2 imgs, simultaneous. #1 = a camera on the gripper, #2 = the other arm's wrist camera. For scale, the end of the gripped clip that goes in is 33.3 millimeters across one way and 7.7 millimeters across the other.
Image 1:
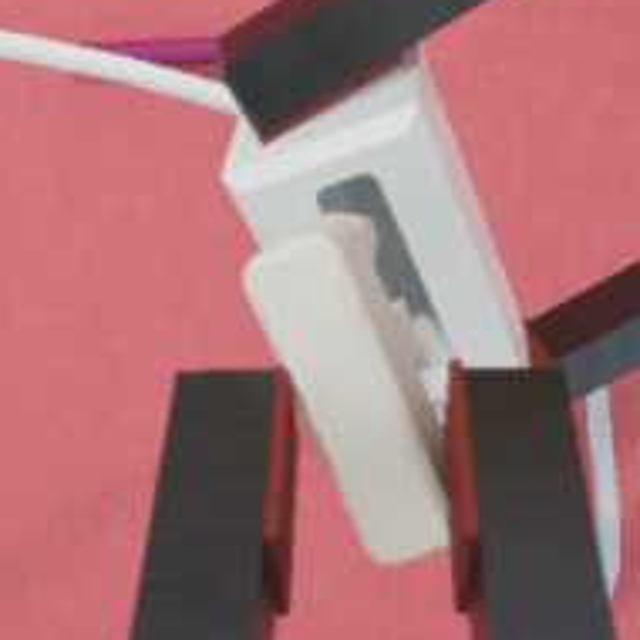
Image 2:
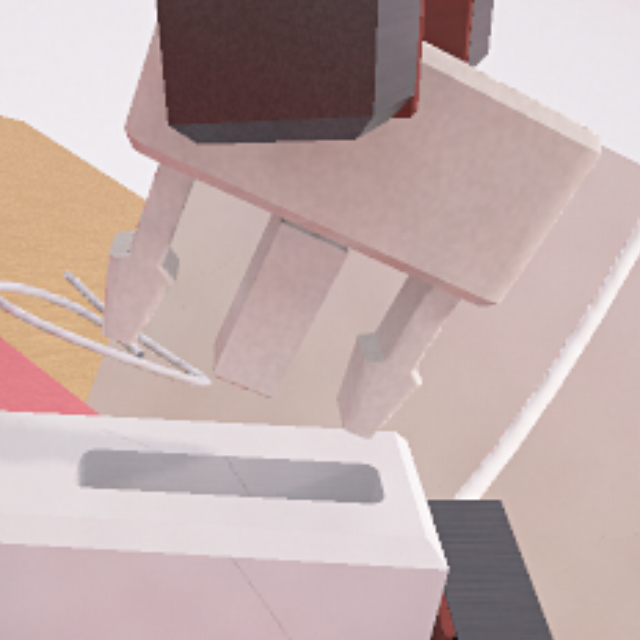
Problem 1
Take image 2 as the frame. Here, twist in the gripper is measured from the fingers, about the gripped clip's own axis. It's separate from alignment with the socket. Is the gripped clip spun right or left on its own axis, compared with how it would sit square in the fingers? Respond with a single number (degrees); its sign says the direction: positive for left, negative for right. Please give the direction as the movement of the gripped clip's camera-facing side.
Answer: -22

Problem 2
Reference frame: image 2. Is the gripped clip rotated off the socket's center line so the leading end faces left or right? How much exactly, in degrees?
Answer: Left, 21°

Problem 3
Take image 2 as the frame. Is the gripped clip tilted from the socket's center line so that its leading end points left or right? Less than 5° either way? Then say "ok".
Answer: Left

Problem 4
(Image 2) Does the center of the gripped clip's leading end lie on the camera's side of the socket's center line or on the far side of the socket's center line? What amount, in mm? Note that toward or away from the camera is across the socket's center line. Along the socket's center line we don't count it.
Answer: Camera's side, 0.1 mm

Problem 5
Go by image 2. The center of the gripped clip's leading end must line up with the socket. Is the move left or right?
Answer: Left

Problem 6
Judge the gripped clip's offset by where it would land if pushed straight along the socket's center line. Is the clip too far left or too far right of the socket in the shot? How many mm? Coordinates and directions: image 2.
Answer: Right, 0.7 mm

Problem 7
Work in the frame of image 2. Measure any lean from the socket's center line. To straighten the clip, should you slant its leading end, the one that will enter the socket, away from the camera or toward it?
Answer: toward

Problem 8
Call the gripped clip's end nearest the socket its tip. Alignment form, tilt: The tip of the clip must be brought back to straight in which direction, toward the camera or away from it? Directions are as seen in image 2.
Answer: The tip must be brought back 3° toward the camera.

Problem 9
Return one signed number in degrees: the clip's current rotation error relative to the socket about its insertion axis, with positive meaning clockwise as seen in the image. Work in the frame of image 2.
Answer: -2

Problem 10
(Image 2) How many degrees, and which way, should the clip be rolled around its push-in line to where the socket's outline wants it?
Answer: 2° clockwise.

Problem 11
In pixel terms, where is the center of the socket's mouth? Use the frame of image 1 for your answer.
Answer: [389, 282]

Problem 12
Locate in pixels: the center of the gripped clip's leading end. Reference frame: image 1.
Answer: [386, 329]

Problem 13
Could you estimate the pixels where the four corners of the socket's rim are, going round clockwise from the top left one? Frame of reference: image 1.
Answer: [311, 191], [373, 169], [458, 361], [402, 377]

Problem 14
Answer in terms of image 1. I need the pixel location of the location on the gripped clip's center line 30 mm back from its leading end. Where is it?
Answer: [355, 407]

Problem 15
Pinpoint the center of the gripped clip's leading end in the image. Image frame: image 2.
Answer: [241, 373]

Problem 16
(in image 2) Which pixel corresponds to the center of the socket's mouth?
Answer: [228, 475]

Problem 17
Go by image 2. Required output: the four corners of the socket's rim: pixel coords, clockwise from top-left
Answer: [84, 448], [376, 464], [386, 504], [69, 486]

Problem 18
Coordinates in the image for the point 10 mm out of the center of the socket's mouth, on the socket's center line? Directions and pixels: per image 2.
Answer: [232, 393]

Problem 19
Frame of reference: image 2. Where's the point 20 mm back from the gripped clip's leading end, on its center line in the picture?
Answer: [333, 182]

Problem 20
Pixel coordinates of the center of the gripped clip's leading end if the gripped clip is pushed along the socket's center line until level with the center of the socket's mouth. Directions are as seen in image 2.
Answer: [234, 476]

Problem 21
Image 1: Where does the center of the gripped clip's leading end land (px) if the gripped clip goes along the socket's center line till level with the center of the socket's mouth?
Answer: [388, 278]
